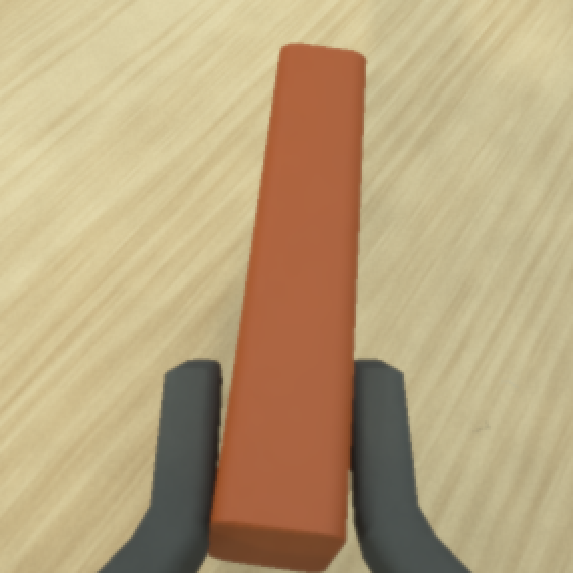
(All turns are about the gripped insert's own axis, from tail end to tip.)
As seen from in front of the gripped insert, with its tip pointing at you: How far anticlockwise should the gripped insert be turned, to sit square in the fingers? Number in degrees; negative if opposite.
-5
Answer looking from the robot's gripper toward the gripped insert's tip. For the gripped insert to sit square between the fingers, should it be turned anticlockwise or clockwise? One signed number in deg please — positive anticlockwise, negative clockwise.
5
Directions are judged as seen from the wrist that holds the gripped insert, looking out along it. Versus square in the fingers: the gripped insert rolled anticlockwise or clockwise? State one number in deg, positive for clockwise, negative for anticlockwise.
5
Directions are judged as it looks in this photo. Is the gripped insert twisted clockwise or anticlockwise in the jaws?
Clockwise
